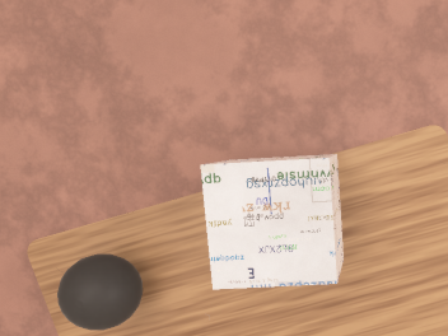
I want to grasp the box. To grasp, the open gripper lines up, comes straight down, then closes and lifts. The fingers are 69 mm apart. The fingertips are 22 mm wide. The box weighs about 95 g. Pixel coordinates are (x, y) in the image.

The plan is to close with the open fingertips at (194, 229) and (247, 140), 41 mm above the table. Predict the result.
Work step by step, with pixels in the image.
Way in: clear.
The fingers overlap it by 22 mm from their tips.
They meet a corner or a slope.
That's too steep for friction to hold.
Answer: It slips out as the fingers close.
